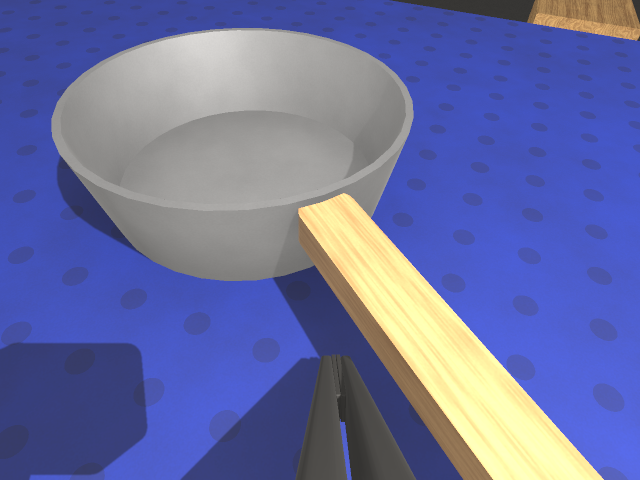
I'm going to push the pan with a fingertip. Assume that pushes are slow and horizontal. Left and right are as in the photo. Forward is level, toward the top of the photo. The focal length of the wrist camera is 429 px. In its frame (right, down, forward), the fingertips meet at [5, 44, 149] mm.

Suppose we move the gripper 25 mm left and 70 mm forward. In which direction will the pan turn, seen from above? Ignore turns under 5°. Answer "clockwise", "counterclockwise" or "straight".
straight
